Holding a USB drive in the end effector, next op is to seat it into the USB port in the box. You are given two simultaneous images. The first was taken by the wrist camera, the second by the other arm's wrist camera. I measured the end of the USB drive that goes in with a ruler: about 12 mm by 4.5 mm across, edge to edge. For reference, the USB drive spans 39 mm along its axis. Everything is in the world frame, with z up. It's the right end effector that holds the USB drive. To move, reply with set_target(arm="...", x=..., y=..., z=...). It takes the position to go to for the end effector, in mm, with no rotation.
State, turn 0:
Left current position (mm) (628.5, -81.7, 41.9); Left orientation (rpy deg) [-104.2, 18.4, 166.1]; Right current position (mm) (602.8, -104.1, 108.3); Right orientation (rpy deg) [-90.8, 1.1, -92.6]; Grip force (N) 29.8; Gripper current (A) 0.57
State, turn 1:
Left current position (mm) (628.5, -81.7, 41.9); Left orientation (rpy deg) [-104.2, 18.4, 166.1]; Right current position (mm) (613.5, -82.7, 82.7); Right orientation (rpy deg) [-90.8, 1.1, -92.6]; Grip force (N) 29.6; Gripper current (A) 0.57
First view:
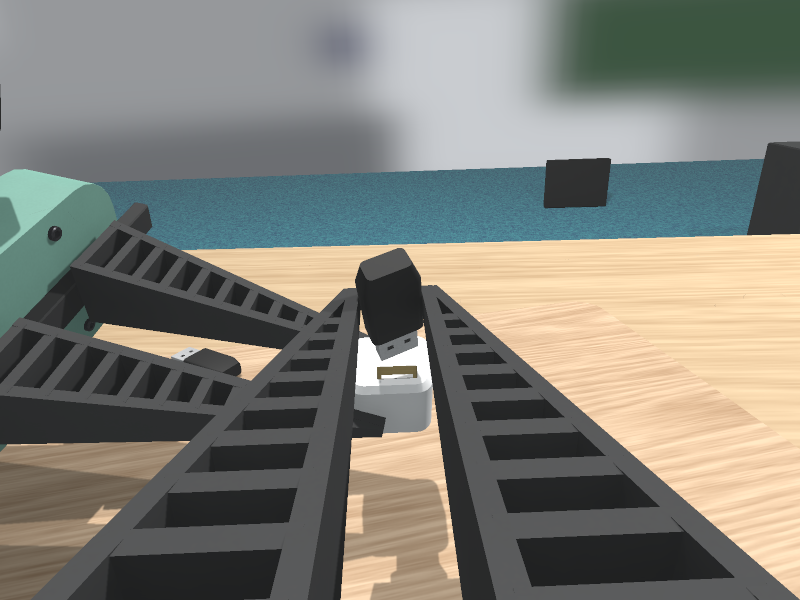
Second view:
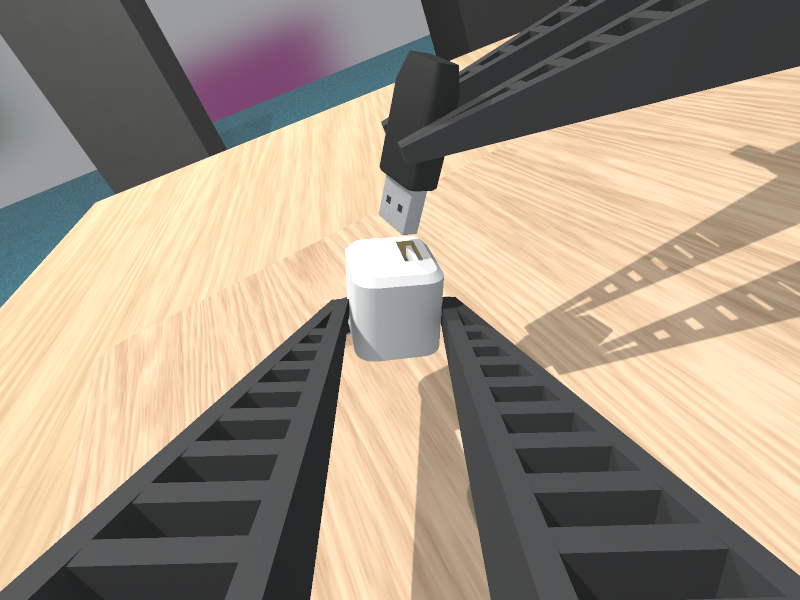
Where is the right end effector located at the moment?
(613.5, -82.7, 82.7)

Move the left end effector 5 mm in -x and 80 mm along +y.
set_target(arm="left", x=623.5, y=-1.7, z=41.9)

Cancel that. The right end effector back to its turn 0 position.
set_target(arm="right", x=602.8, y=-104.1, z=108.3)

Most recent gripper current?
0.57 A
